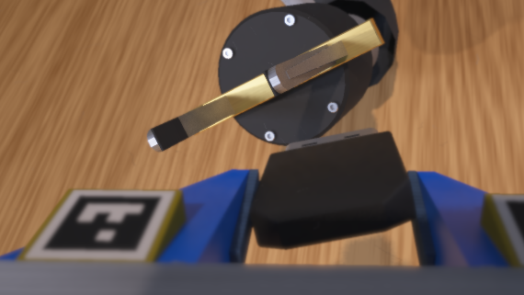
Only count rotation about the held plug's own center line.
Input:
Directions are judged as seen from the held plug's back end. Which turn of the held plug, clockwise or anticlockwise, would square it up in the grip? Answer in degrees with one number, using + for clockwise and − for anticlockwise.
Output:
12
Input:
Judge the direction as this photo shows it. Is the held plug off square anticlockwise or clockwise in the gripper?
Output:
anticlockwise
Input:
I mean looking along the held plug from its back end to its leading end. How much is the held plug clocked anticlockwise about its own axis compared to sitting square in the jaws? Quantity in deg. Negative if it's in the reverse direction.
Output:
12
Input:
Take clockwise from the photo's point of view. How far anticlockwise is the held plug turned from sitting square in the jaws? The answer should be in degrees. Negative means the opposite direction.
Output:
12
